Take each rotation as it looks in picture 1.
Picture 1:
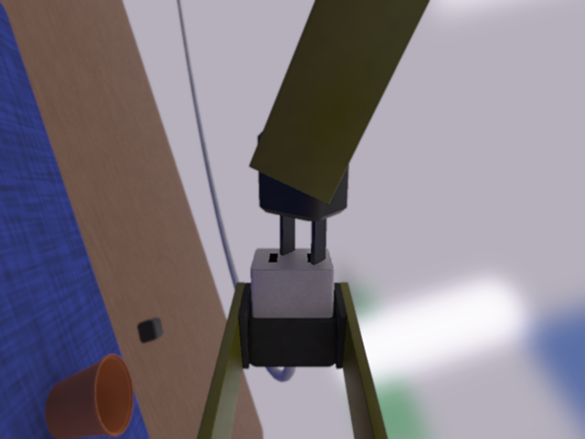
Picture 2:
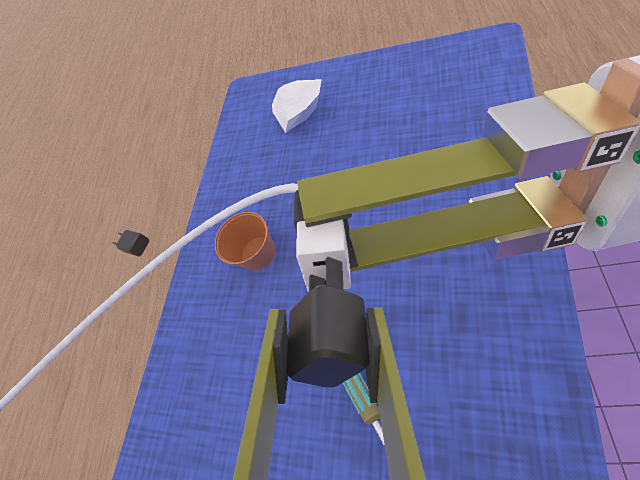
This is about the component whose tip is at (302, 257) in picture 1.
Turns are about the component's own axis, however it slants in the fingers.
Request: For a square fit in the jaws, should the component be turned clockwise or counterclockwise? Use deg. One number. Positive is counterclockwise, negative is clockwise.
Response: 31
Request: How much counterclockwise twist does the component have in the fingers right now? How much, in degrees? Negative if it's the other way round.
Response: -31
